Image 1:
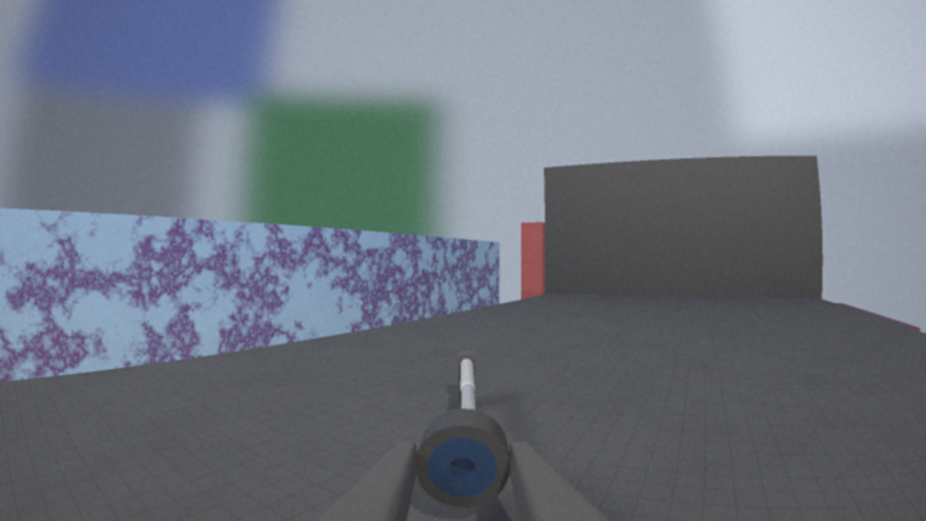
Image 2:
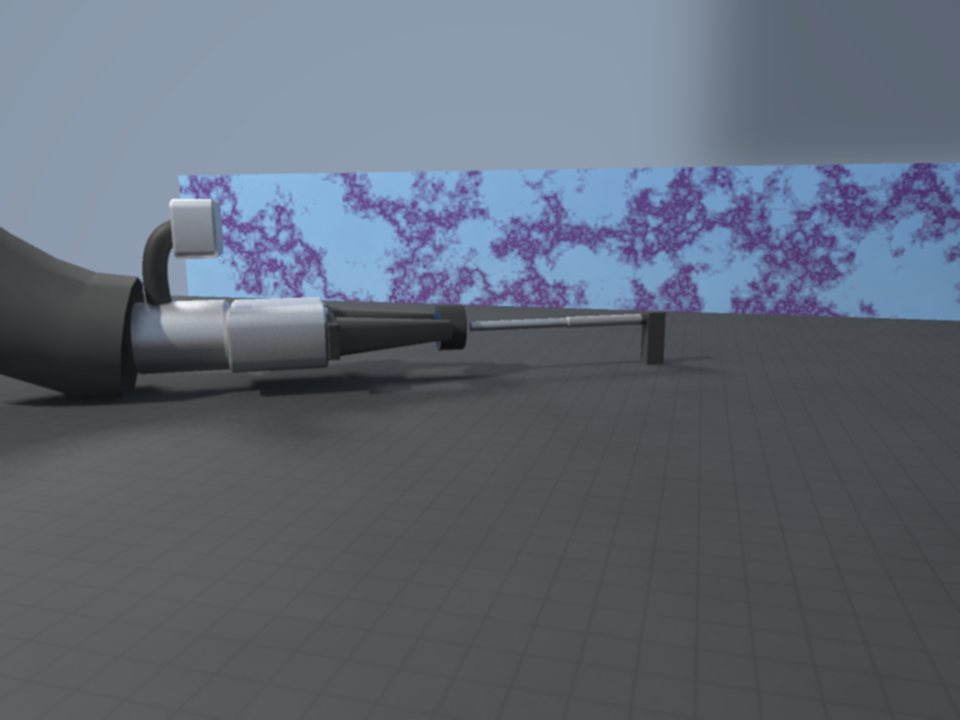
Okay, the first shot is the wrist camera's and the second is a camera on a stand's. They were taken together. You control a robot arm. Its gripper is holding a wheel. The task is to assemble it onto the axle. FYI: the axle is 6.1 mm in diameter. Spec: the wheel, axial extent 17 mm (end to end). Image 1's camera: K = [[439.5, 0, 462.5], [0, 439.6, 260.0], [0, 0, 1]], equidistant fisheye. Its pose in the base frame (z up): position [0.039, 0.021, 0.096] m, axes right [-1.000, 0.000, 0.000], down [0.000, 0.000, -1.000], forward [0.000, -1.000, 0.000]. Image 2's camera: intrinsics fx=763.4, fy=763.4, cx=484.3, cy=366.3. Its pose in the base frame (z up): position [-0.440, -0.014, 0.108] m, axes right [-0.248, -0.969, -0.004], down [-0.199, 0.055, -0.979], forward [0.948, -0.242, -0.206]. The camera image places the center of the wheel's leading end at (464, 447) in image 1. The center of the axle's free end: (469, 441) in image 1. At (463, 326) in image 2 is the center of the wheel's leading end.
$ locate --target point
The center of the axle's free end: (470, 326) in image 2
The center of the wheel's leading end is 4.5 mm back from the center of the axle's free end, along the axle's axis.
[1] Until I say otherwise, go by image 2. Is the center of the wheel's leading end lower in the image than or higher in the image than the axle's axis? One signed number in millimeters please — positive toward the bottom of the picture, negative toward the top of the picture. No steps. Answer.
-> -0.1
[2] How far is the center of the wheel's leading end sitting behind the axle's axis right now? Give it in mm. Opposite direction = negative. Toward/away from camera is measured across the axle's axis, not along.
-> 1.8
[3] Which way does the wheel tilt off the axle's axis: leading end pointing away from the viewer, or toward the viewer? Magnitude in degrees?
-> Toward, 2 degrees
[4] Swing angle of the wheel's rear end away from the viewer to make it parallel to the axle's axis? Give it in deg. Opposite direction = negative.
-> -2
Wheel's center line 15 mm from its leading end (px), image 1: (462, 466)
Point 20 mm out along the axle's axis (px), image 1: (470, 466)
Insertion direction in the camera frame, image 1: [0.00, 0.00, 1.00]
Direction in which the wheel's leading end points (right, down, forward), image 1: [0.04, 0.00, 1.00]
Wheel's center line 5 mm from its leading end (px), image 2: (455, 327)
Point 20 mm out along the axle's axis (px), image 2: (440, 327)
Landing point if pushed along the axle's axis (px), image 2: (469, 326)
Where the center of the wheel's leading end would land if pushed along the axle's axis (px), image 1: (464, 442)
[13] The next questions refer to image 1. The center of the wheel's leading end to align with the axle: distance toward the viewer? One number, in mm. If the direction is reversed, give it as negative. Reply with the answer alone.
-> 0.2
